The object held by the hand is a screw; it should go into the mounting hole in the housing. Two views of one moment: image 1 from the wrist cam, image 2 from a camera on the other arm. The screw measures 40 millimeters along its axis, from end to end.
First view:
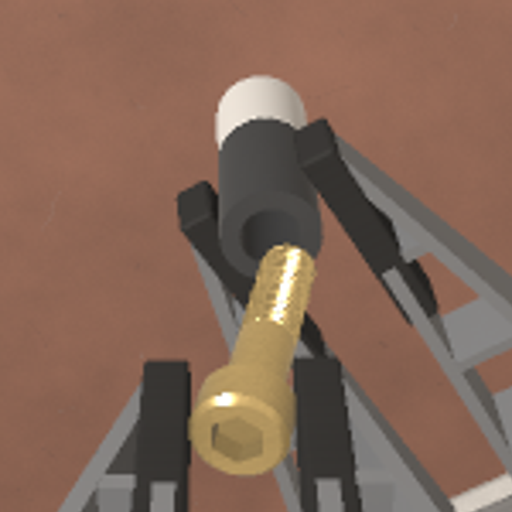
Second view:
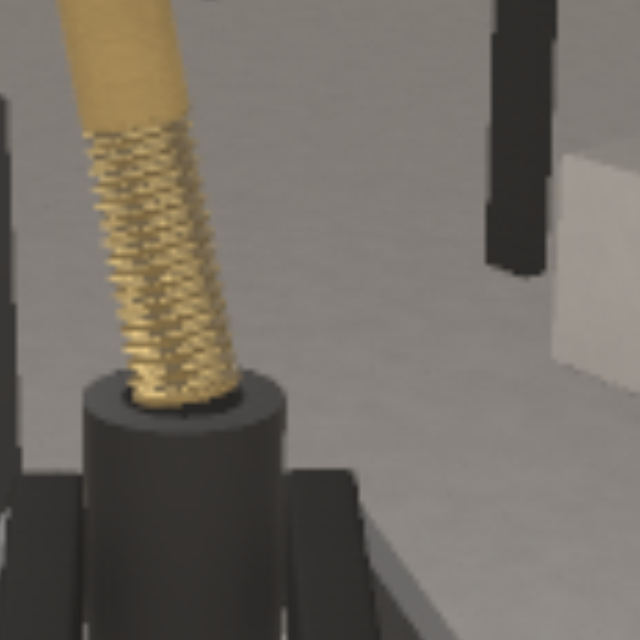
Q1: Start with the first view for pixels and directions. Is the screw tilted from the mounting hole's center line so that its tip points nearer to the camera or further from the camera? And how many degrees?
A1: Further, 1°
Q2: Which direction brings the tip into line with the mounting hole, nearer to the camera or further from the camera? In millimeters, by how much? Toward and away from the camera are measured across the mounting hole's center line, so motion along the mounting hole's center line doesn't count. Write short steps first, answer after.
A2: The first view: tip at (288,267), mounting hole at (271,236)
The second view: tip at (187,390), mounting hole at (183,395)
Let g be the gap along the axis, d the offset away from the first view's camera, and s the offset to the right in the first view
s ≈ 2.1 mm
In the first view it looks 4.5 mm out along the axis: 0.51 g + 0.86 d - 0.01 s = 4.5
In the second view it looks 0.4 mm out along the axis: 0.94 g - 0.32 d - 0.14 s = 0.4
Solving: g = 2.1 mm, d = 4.0 mm
Final answer: Nearer, 4.0 mm
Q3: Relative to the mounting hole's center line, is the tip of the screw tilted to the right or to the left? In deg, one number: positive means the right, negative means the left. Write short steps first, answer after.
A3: Tip at (288,267)
30 mm back along its center line: (252,389)
If it were straight, that would be at (301,393)
The difference has a component of 48.1 px to the left
At about 8.01 px/mm, that's 48.1 / 8.01 = 6.0 mm
Its back end leans asin(6.0 / 30) = 12° that way, so its tip points to the right
Final answer: 12
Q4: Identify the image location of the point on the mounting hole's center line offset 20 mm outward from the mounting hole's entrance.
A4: (277,314)
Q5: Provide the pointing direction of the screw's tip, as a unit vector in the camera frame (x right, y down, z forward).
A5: [0.22, -0.53, 0.82]
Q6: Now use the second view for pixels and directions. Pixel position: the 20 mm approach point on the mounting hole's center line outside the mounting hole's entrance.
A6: (181,129)
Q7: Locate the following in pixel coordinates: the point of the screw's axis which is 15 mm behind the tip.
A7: (148,184)
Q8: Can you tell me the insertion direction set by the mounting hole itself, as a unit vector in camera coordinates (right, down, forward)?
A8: [0.02, 0.94, 0.34]
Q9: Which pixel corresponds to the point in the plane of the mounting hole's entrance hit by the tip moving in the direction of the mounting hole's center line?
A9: (187,418)
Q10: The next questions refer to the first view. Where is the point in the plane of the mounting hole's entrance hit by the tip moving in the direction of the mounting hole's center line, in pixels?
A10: (288,259)
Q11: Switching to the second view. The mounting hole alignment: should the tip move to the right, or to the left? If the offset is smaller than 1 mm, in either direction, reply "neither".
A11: neither
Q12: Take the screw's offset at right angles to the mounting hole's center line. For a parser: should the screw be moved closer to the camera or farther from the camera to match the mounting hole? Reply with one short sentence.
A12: It should be moved farther from the camera.
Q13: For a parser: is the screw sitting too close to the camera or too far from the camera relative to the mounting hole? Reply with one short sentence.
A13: It is too close to the camera.
